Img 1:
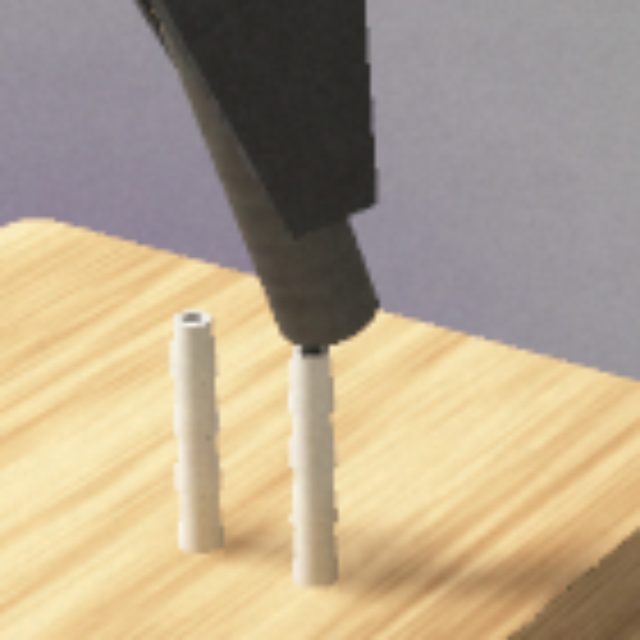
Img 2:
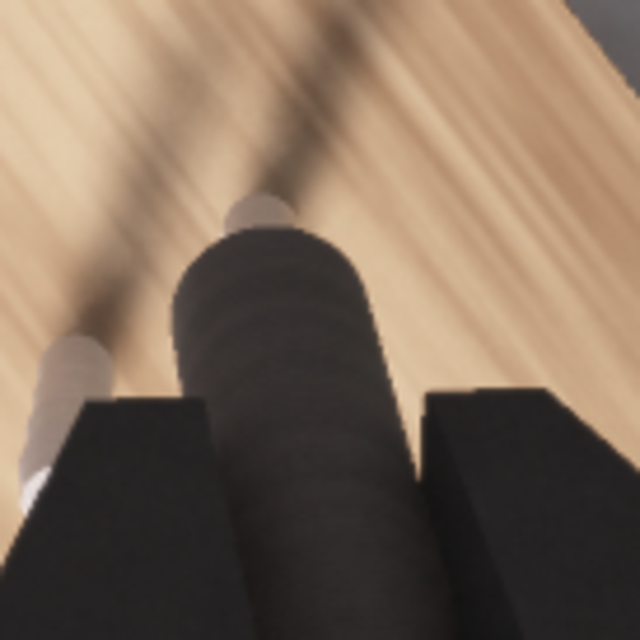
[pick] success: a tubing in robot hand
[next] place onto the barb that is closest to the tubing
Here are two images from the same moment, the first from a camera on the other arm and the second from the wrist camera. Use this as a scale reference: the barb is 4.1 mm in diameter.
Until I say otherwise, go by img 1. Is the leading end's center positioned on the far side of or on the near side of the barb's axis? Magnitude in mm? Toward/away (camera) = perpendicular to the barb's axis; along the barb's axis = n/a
far side, 0.7 mm
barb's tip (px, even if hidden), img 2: (271, 339)
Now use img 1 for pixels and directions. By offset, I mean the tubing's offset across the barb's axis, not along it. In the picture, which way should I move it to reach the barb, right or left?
left
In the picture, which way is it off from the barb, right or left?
right
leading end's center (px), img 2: (269, 313)
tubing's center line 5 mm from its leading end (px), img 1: (312, 272)
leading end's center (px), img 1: (329, 317)
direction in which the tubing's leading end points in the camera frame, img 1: [0.12, 0.74, 0.66]
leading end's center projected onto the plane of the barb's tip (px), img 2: (267, 297)
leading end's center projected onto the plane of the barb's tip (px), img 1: (330, 347)
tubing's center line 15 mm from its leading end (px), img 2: (314, 520)
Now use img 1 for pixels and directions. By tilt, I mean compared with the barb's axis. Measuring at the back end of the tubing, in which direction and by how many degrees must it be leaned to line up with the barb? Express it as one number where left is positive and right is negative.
-15°
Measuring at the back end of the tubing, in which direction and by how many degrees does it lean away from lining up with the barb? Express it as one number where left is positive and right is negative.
+15°
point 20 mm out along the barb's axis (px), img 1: (305, 139)
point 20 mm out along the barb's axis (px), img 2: (284, 465)
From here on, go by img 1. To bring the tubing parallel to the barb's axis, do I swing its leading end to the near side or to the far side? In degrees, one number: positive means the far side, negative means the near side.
-11
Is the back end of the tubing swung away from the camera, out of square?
No
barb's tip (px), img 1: (310, 351)
